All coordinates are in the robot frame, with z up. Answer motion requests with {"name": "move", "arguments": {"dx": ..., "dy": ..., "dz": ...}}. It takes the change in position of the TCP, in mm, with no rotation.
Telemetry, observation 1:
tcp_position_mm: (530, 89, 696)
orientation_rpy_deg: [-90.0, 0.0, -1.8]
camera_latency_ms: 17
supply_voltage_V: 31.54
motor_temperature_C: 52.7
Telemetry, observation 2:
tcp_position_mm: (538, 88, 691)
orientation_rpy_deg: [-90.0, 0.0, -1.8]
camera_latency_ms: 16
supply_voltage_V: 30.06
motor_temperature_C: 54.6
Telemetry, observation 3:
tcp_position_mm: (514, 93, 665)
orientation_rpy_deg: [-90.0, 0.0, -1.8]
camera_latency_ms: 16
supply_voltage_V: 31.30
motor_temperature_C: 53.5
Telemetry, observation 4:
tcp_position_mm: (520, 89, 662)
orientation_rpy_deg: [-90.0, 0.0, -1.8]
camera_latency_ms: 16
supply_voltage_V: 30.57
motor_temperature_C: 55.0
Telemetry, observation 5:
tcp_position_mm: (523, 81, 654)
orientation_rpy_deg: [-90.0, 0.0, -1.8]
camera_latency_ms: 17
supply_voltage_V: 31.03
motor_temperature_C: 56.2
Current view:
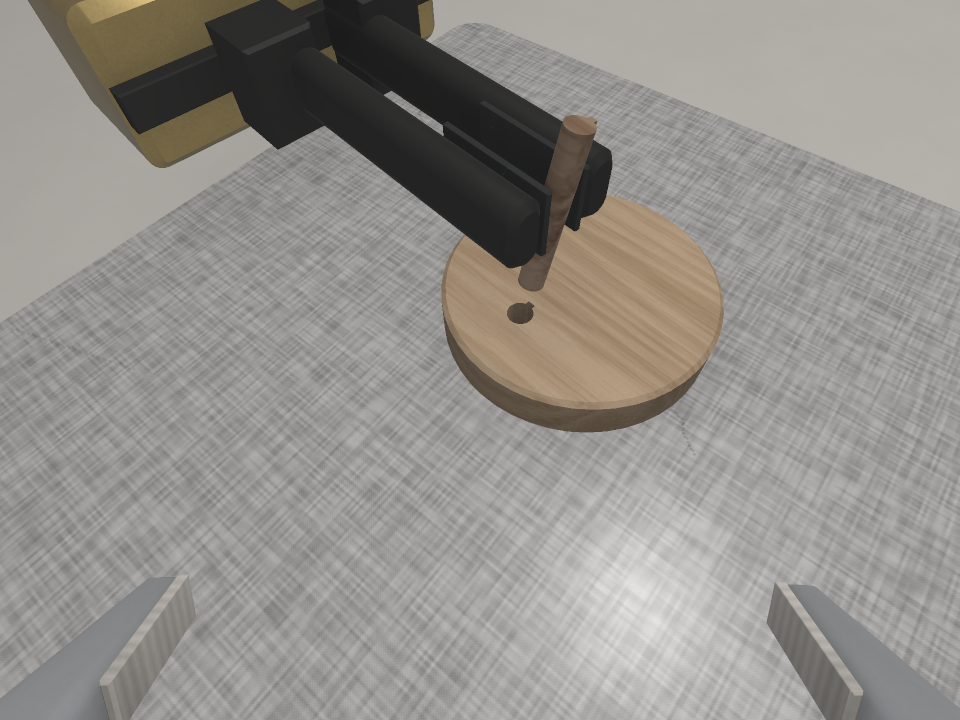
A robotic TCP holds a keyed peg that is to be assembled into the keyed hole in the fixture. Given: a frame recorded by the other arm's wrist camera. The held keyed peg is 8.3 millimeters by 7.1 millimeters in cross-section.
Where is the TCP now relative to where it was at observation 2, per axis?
(-15, -7, -37)

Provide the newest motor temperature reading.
56.2 C

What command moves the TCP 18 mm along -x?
{"name": "move", "arguments": {"dx": -18, "dy": 0, "dz": 0}}
